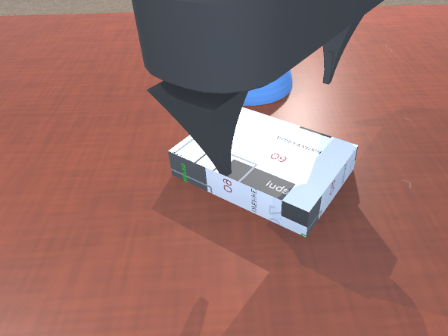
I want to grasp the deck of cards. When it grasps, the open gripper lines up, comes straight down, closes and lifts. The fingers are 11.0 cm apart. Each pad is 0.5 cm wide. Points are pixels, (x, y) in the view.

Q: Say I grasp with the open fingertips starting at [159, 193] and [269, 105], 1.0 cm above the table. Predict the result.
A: It's held firmly, and lifts cleanly.
